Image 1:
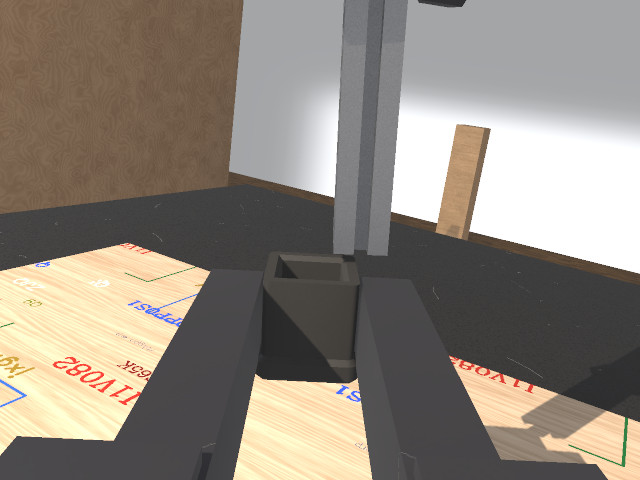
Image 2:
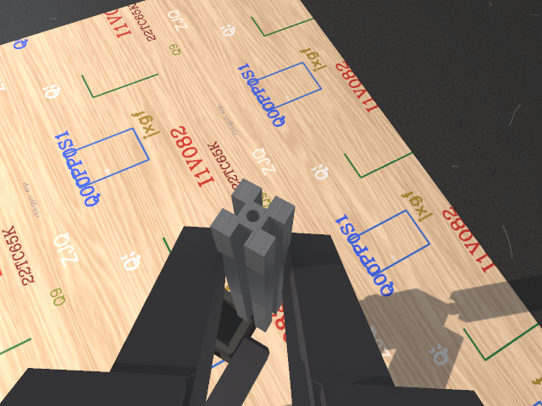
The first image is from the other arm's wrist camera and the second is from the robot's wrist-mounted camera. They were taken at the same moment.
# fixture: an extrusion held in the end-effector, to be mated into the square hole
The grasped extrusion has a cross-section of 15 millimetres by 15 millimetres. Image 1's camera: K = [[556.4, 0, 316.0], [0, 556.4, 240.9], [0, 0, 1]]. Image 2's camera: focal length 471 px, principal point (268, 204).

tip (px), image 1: (358, 246)
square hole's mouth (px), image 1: (312, 267)
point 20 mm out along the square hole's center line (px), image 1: (316, 195)
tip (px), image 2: (259, 310)
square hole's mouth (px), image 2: (222, 318)
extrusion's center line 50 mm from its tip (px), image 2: (258, 283)
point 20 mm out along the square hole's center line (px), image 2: (220, 308)
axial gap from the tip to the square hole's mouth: 3.4 mm
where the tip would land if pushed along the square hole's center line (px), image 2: (259, 311)
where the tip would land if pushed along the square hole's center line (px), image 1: (358, 256)
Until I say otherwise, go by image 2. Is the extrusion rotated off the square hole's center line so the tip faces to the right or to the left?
right
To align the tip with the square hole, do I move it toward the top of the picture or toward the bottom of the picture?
down
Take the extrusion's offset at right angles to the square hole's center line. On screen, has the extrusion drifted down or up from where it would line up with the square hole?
Up
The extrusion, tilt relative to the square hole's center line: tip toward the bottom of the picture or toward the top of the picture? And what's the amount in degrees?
up, 1°
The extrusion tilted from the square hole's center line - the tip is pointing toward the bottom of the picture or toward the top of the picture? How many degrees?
up, 1°
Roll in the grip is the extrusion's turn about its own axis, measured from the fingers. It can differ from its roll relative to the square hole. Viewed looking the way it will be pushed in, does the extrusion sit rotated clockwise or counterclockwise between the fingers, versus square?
clockwise
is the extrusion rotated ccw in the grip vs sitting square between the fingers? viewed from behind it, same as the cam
no
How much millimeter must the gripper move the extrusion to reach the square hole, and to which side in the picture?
17.3 mm to the left
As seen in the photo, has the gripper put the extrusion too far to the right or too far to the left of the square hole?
It has put it too far to the right.
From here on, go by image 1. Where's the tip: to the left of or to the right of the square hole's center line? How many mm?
right, 12.8 mm
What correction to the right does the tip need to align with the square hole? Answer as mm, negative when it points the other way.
-12.8
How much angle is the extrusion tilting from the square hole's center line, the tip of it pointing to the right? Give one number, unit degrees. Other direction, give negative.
1
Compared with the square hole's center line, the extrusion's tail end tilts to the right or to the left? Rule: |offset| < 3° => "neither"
neither
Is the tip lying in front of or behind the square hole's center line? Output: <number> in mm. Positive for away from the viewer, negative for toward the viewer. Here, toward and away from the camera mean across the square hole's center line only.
12.1
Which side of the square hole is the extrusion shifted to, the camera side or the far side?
The far side, 12.1 mm.
